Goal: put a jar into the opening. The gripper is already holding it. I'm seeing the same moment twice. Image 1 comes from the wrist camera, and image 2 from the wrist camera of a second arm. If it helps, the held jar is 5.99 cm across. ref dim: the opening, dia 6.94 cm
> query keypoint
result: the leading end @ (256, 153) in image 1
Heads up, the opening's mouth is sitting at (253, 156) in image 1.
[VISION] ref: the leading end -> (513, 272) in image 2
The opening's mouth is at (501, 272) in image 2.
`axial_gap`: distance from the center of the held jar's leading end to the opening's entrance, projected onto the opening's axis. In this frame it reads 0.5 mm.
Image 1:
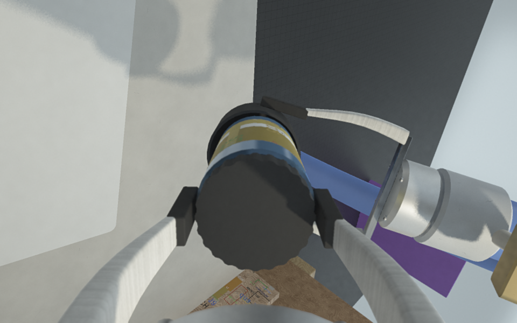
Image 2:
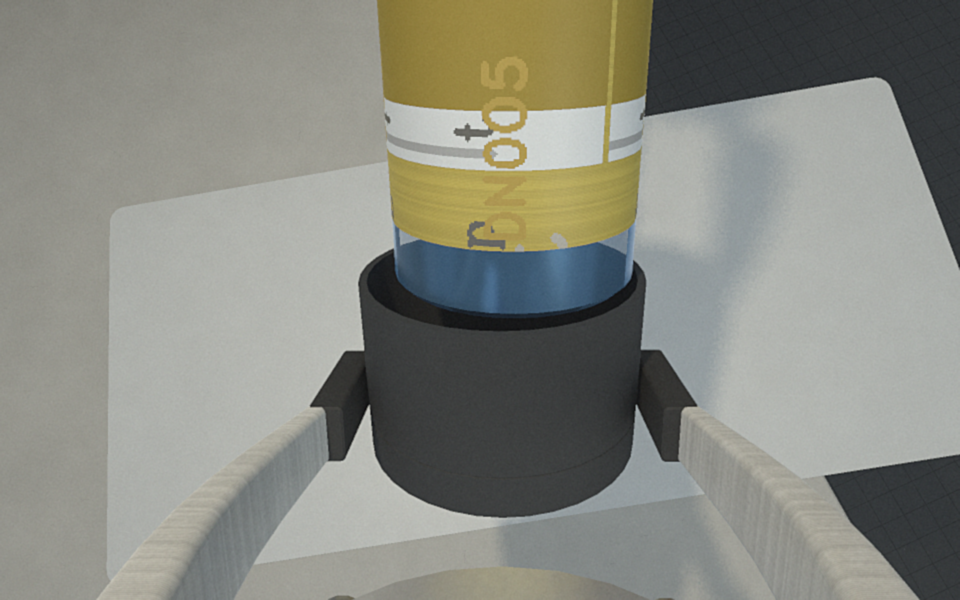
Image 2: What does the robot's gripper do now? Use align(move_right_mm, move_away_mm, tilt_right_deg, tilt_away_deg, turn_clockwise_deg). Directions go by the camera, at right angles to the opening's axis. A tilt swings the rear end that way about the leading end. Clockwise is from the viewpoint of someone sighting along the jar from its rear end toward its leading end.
align(-3.0, 1.1, 0, 0, 0)
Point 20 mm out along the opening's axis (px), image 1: (253, 163)
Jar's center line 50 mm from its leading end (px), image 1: (255, 172)
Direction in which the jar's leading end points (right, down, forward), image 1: [0.00, -0.27, 0.96]
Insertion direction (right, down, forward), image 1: [0.00, -0.27, 0.96]
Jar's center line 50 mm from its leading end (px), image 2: (513, 68)
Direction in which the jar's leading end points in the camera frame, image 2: [0.02, 0.92, 0.40]
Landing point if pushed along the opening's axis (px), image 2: (513, 274)
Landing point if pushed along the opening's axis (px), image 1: (256, 153)
